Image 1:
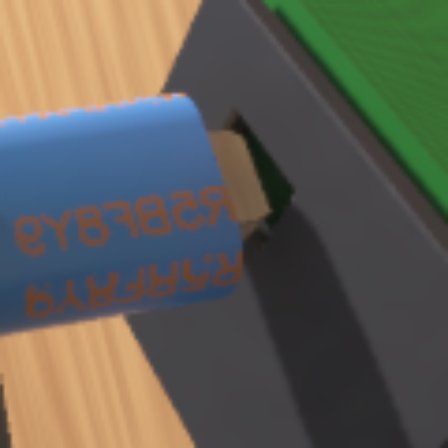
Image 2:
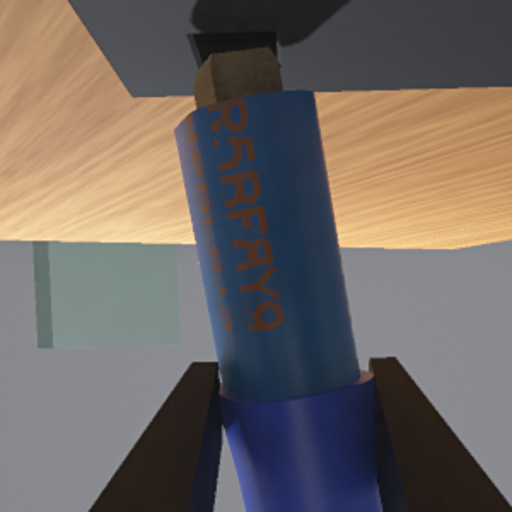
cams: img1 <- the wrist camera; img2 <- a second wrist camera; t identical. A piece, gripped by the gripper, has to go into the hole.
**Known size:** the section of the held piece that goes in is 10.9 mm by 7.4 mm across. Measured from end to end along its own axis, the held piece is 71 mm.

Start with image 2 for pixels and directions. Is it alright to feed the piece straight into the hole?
Not yet. Tilt the piece's rear end 9° left and 6° closer to the camera, pivoting on its leading end. Twist it 15° counterclockwise, as seen from its rear end. Move the piece 0.7 mm right and 1.6 mm farther from the camera. Then guide it straight in.

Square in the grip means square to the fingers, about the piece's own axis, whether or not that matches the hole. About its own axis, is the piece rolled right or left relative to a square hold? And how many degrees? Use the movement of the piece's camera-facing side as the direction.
Right, 16°

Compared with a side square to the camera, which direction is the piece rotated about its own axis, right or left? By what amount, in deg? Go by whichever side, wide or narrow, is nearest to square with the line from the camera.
Right, 14°
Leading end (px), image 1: [246, 186]
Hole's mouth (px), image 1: [246, 178]
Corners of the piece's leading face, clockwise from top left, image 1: [242, 136], [270, 211], [249, 235], [223, 163]
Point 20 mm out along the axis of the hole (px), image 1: [90, 203]
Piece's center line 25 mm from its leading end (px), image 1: [30, 221]
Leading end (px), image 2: [231, 60]
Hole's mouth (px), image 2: [237, 51]
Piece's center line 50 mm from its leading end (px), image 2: [308, 493]
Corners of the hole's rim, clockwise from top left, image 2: [191, 35], [276, 32], [277, 66], [202, 68]
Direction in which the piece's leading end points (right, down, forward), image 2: [-0.17, -0.97, -0.18]
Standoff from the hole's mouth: 1.4 mm
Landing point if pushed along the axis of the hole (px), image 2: [230, 47]
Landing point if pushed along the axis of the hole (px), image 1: [256, 184]

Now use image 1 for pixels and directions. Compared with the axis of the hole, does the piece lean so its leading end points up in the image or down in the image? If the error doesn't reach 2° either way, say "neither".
neither
